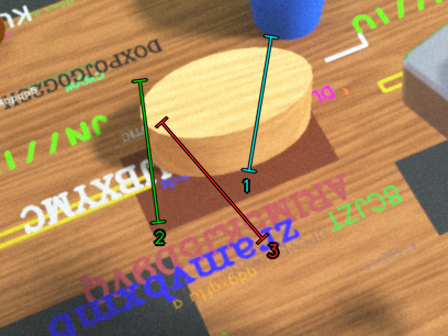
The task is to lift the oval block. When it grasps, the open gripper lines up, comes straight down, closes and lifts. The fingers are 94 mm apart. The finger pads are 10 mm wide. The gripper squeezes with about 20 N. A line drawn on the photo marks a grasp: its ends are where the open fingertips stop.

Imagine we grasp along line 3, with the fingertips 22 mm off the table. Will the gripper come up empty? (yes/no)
yes
